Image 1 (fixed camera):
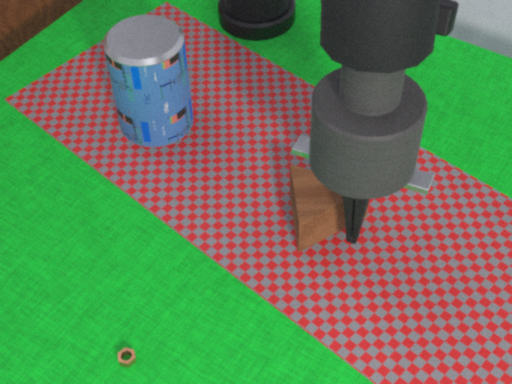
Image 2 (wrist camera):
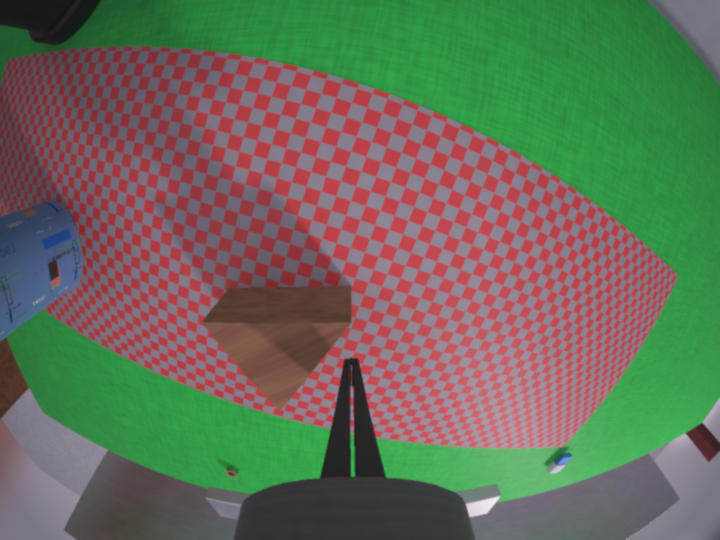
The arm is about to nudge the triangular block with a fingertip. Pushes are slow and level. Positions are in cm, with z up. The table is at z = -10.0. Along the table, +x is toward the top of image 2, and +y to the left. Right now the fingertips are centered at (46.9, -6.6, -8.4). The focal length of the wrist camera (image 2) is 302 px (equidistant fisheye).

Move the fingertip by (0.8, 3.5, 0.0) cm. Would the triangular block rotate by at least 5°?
Yes

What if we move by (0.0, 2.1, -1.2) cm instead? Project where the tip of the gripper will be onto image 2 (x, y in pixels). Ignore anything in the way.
(318, 350)

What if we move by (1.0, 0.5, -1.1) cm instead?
(343, 337)

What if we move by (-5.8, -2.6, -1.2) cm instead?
(387, 410)

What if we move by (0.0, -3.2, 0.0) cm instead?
(404, 360)

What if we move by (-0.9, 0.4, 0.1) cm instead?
(344, 375)
